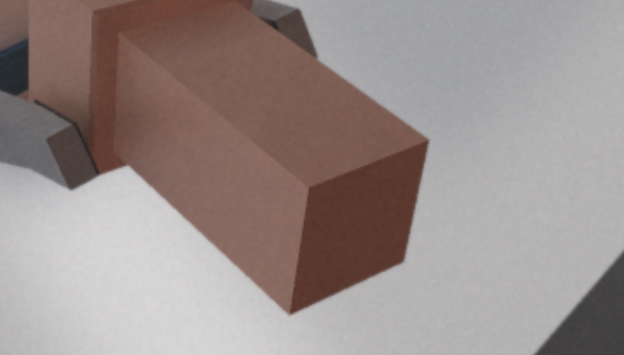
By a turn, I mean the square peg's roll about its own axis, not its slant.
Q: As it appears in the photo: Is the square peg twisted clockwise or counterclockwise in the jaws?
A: clockwise
